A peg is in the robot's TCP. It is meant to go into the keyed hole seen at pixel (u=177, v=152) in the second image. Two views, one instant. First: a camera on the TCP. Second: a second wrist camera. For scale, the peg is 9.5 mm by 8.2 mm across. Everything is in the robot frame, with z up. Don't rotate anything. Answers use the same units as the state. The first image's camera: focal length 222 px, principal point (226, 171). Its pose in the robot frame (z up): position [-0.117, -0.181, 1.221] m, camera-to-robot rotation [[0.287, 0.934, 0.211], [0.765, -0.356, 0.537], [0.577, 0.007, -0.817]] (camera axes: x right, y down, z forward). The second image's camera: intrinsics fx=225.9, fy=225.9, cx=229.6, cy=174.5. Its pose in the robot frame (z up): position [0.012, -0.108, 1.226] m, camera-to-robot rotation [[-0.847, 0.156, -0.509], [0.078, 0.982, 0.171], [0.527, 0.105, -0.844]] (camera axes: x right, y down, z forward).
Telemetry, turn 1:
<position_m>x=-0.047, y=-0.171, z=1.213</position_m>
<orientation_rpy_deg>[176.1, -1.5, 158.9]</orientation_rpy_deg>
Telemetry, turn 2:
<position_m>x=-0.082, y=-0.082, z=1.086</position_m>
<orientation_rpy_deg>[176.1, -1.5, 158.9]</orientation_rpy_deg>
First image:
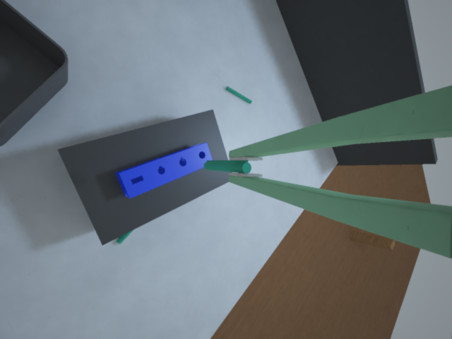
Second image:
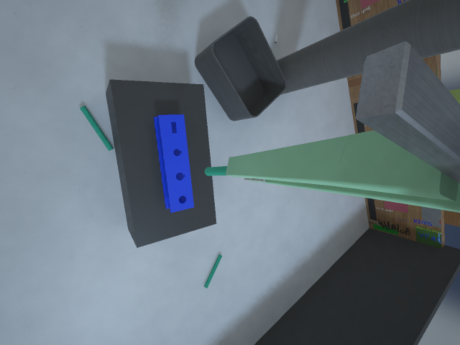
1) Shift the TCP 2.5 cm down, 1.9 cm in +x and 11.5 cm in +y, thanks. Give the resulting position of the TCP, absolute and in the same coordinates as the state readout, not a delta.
x=-0.063, y=0.033, z=1.061
